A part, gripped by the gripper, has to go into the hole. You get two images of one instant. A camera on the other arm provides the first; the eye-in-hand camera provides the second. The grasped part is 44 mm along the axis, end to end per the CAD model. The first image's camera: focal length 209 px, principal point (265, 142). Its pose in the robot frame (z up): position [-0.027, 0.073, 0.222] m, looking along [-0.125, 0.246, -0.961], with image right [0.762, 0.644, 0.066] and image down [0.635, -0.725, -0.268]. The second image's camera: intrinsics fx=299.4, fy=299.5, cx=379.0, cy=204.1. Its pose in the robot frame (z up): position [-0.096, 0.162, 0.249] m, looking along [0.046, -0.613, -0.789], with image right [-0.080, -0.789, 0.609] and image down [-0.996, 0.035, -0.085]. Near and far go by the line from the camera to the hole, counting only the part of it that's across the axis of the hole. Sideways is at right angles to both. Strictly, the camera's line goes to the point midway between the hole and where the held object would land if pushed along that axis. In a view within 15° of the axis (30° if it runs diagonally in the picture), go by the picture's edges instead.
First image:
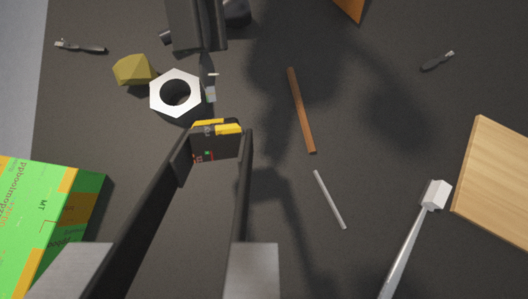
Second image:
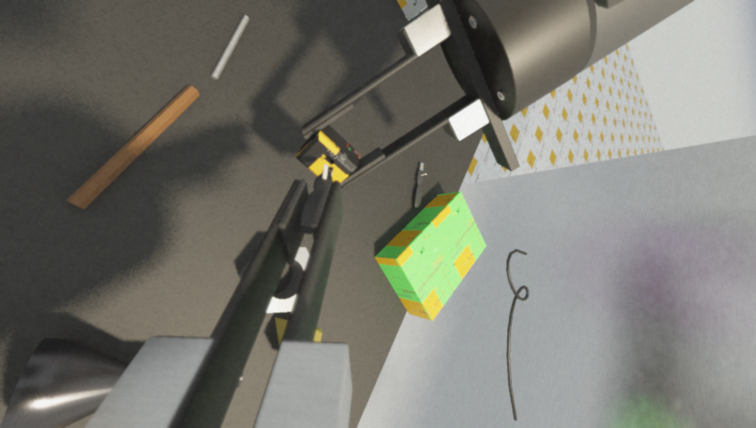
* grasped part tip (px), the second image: (329, 167)
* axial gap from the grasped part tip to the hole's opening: 11.5 mm
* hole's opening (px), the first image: (215, 123)
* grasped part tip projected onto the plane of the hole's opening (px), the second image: (333, 156)
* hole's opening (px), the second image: (329, 160)
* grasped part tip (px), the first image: (211, 101)
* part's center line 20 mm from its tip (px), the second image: (320, 191)
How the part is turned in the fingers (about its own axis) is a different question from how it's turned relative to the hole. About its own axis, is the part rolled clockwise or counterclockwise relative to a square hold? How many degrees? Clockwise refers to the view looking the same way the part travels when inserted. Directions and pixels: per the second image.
Unclear from this view: probably between 15.0° clockwise and 16.0° counterclockwise. I'd look again from closer, or from another side.
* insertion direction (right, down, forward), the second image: [0.04, -0.57, 0.82]
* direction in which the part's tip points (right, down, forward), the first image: [0.06, 0.94, 0.34]
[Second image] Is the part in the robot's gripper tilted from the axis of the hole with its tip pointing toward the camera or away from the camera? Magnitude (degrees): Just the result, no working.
0.0°
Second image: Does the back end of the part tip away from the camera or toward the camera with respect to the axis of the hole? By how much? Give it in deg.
0.0°
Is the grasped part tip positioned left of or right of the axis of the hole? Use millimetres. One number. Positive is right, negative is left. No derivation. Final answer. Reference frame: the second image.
1.1
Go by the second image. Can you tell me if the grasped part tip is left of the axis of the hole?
no
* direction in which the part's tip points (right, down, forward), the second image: [0.04, -0.57, 0.82]
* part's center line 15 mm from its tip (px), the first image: (206, 68)
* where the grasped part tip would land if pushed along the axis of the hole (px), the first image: (215, 124)
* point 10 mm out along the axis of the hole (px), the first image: (212, 103)
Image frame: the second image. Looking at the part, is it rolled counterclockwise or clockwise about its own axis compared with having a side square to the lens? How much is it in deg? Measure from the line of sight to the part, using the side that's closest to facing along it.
Can't tell exactly from this view: probably between 0.0° and 32.0° counterclockwise. A closer look or another angle would help.
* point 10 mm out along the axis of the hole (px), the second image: (325, 170)
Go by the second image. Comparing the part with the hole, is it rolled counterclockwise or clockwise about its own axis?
counterclockwise
